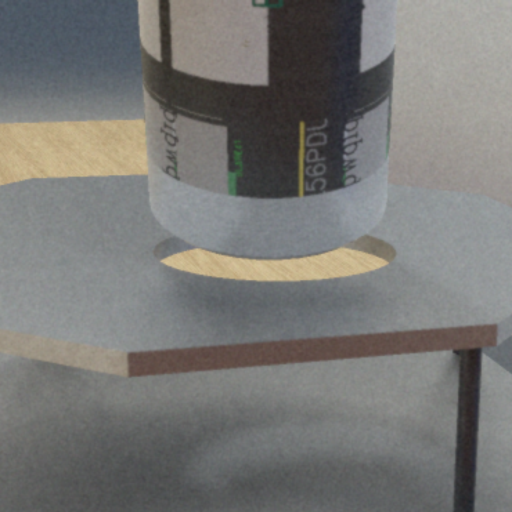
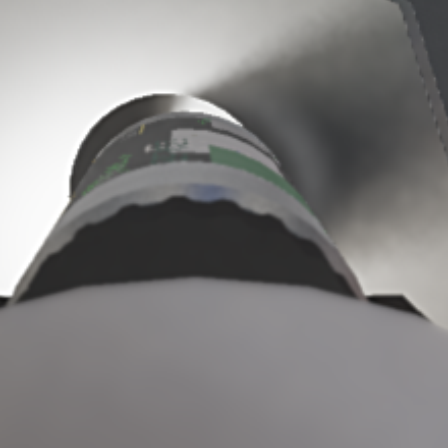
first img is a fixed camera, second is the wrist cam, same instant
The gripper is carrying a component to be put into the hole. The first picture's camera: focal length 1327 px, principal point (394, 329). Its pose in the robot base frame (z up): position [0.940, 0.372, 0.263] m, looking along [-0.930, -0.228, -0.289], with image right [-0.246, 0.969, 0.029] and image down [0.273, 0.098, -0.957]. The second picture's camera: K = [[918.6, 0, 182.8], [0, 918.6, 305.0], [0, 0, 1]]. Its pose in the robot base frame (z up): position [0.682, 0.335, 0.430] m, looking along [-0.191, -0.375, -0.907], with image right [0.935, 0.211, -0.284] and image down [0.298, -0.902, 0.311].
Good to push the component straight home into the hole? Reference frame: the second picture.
No. Swing the component's back end 16 deg left, pivoting on its leading end. Move the component 9.1 mm left. Then guide it straight in.
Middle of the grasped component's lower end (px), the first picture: (268, 205)
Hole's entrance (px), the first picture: (275, 250)
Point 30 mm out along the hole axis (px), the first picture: (276, 135)
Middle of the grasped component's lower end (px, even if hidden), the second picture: (185, 220)
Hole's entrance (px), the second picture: (169, 205)
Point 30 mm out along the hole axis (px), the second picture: (134, 229)
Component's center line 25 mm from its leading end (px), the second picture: (186, 241)
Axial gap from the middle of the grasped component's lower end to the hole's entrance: 13.9 mm
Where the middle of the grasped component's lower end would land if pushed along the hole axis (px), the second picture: (199, 209)
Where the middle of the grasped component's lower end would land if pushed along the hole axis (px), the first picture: (268, 258)
